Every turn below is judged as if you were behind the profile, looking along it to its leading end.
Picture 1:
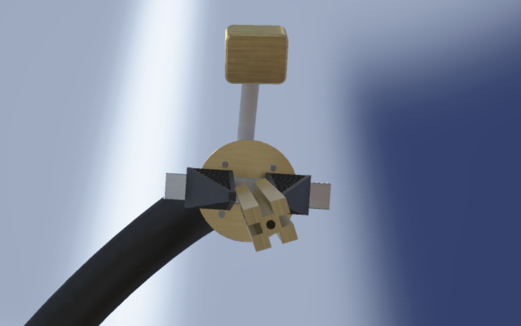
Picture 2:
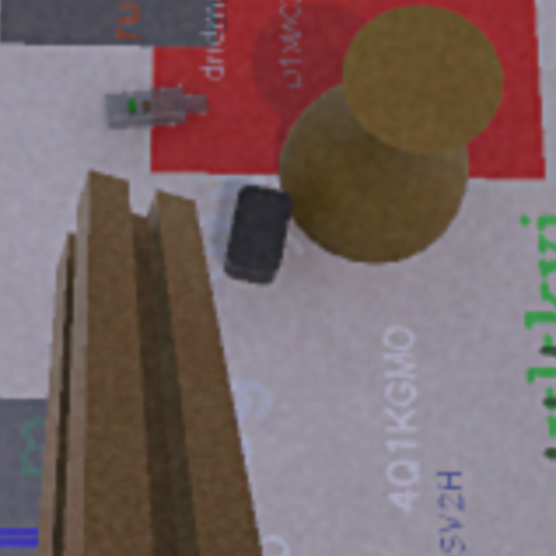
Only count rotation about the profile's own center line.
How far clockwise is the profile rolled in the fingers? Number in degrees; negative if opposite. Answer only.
21
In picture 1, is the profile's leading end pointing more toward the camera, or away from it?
toward
